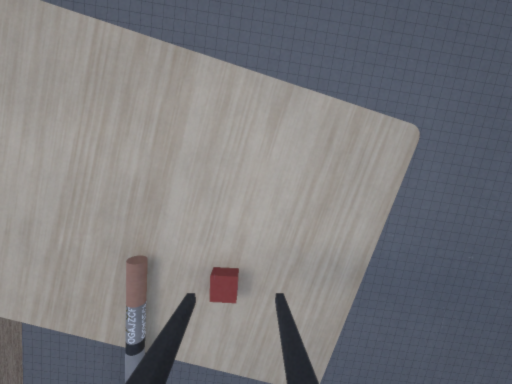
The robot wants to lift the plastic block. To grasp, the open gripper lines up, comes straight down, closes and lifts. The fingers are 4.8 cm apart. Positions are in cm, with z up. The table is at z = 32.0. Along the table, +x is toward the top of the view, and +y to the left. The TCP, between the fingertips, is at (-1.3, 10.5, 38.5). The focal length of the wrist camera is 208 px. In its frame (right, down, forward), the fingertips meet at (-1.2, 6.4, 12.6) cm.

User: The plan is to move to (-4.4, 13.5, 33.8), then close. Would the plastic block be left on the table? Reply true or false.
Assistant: true
